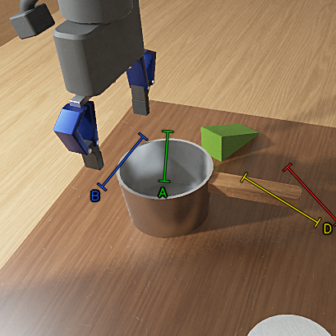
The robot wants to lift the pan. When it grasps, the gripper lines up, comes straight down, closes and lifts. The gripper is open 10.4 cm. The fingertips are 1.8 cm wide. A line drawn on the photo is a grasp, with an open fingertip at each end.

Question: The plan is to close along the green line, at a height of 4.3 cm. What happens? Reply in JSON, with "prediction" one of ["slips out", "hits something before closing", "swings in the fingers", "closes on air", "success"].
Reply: {"prediction": "success"}
